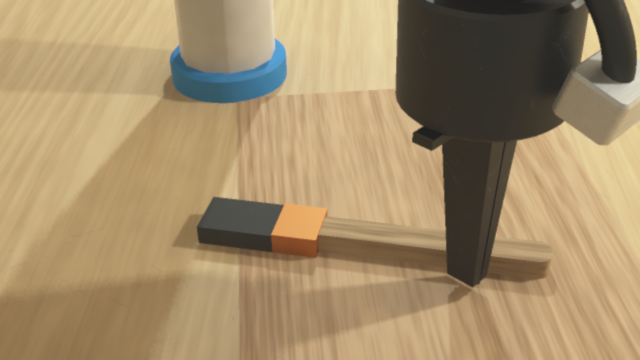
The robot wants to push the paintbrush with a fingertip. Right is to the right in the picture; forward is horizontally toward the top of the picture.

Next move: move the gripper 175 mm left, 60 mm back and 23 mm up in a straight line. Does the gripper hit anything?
No.
